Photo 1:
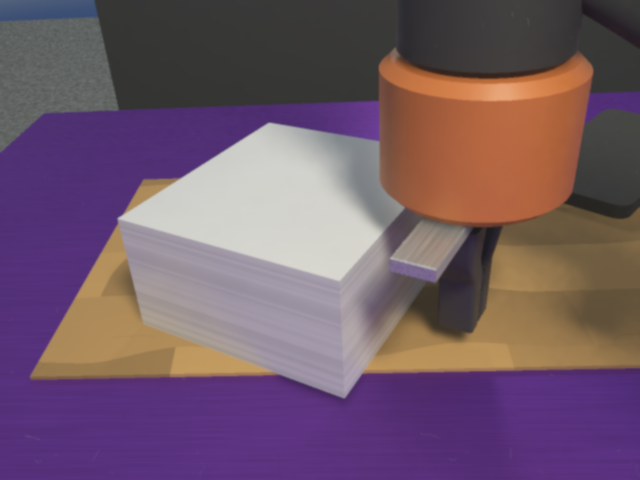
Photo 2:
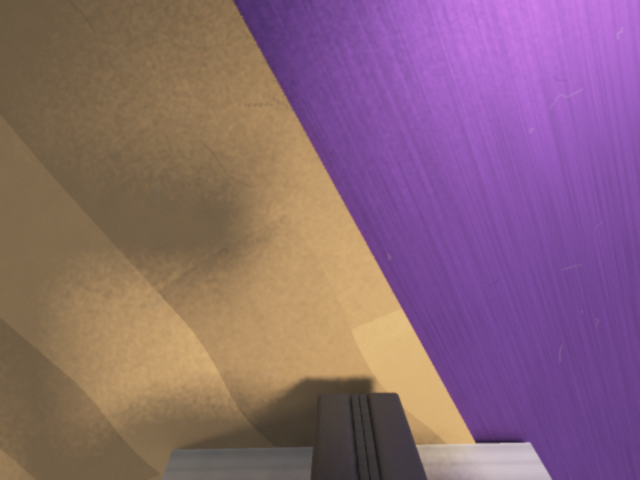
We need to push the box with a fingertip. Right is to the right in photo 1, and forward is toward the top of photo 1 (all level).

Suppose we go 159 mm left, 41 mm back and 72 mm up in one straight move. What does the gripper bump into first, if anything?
The box
